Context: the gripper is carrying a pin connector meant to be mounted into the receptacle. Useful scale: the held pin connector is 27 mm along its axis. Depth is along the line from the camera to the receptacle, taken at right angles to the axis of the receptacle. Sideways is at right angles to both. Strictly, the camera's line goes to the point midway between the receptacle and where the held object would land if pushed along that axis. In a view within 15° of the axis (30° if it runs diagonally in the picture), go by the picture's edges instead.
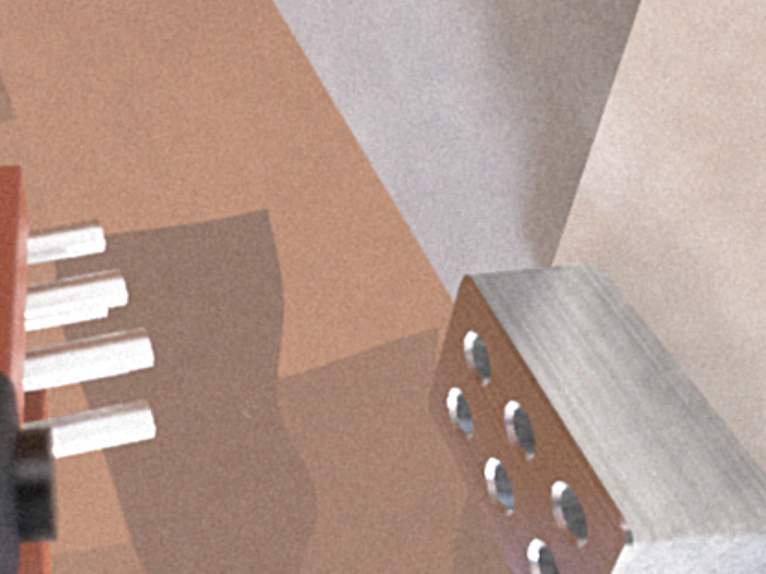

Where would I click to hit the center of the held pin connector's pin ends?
(123, 321)
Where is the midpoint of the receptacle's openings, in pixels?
(509, 459)
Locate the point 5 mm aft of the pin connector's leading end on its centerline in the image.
(70, 331)
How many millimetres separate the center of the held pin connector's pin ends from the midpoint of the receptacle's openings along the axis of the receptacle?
33.5 mm
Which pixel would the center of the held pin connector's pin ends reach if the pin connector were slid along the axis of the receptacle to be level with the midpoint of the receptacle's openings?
(469, 289)
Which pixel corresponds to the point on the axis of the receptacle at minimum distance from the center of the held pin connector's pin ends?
(143, 499)
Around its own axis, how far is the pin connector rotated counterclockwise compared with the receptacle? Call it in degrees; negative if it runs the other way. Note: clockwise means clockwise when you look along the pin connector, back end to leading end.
7
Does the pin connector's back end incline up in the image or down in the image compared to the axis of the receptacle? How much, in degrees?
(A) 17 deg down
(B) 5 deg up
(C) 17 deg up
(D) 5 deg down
D
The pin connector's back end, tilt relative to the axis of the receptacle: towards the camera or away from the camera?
Towards
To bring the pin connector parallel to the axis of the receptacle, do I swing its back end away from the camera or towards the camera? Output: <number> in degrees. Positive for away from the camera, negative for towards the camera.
2
